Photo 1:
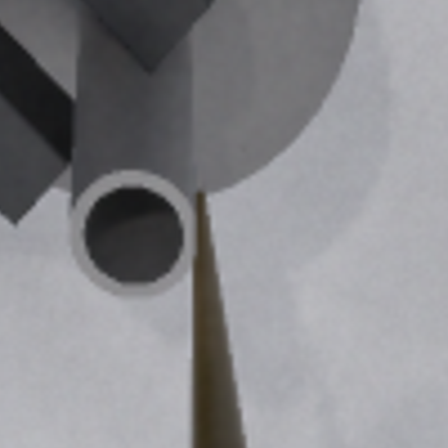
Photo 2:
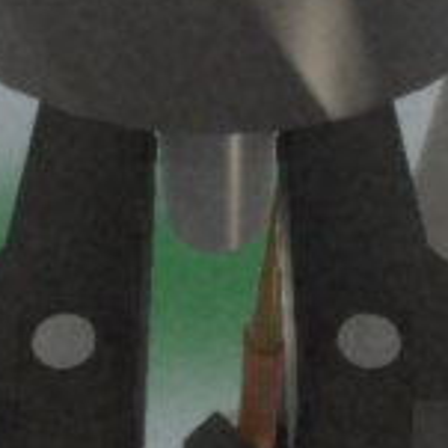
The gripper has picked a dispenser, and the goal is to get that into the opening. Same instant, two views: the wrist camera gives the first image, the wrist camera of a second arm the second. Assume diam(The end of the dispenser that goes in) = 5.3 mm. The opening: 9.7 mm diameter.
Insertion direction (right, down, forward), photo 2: [0.00, -0.49, -0.87]
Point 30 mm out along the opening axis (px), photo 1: (133, 413)
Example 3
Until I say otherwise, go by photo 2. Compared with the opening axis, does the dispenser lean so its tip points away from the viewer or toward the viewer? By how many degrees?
Toward, 1.1 degrees
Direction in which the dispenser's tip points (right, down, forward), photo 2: [0.00, -0.48, -0.88]
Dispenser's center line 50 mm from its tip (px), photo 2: (265, 340)
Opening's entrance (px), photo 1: (133, 236)
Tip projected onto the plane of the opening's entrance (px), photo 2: (279, 189)
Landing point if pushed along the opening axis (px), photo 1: (200, 195)
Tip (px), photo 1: (200, 196)
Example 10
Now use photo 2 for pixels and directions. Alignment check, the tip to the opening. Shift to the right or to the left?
Left
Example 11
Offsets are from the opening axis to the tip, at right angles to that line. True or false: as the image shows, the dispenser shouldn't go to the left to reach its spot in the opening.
False
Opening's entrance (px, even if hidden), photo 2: (216, 204)
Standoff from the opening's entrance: 0 mm
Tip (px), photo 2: (279, 190)
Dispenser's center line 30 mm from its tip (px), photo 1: (213, 375)
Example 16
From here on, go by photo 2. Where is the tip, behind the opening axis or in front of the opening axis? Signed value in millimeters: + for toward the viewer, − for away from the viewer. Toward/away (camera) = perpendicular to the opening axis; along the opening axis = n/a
-2
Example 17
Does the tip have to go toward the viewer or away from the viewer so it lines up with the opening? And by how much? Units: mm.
Toward, 2 mm
